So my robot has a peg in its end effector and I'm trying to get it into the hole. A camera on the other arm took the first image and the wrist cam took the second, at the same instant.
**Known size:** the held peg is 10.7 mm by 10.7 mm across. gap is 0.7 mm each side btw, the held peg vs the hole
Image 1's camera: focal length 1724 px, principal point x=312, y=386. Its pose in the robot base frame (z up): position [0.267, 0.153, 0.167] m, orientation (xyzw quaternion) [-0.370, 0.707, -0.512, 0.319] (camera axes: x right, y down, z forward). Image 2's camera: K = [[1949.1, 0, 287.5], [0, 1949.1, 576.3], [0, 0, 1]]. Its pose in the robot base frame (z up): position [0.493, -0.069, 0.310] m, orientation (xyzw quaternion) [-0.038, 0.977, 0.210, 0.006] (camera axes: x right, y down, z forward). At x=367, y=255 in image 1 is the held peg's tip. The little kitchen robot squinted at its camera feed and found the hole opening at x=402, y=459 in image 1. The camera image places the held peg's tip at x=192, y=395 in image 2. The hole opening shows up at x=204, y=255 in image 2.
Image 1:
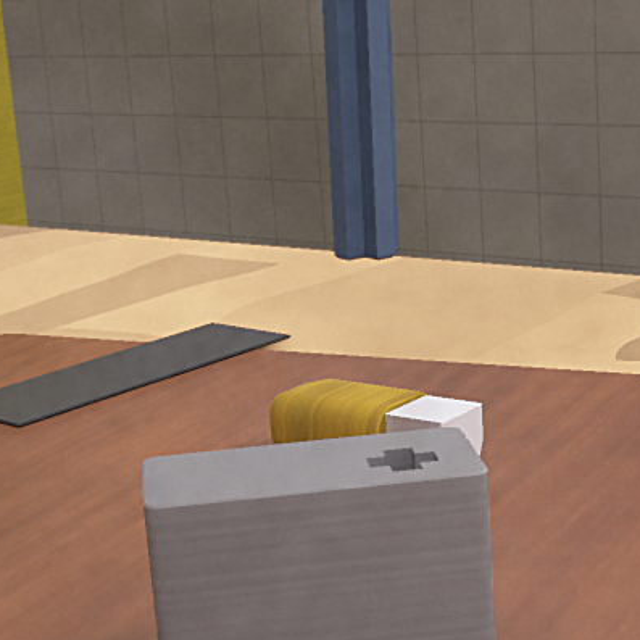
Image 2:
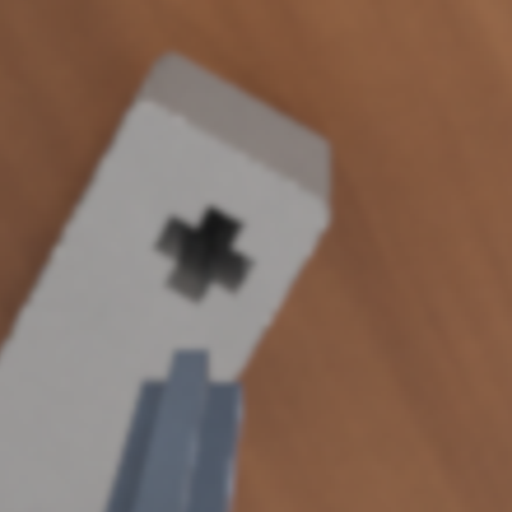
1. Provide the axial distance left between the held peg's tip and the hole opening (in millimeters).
37.6 mm
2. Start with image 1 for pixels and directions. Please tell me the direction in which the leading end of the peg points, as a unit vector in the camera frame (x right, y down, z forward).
[0.05, 0.96, 0.27]
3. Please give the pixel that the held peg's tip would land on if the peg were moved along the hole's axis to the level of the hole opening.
x=381, y=468
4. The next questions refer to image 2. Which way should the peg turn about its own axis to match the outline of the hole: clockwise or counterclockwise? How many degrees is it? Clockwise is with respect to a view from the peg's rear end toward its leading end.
Clockwise, 29 deg
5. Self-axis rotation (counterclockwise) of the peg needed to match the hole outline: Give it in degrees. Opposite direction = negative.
-29
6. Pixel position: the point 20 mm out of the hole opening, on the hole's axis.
x=192, y=299
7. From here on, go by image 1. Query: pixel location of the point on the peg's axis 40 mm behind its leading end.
x=356, y=10
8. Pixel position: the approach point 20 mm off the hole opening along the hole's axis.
x=395, y=349
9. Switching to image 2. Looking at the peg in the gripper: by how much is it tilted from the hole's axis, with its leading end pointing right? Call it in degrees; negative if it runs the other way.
0
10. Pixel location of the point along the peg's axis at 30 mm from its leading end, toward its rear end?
x=172, y=492
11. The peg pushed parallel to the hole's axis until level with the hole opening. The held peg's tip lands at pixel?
x=214, y=298
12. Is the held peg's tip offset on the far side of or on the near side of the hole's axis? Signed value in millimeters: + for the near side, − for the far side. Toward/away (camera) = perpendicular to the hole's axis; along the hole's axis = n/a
-5.1
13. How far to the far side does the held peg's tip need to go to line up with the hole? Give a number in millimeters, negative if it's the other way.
-5.1
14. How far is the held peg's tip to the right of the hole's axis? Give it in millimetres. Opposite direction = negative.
2.5
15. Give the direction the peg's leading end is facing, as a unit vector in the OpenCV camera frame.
[0.02, -0.39, 0.92]
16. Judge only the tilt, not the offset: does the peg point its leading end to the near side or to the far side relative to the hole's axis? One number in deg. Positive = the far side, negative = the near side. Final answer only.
1
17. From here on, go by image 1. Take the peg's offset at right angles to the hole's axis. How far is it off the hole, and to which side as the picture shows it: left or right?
3.8 mm to the left
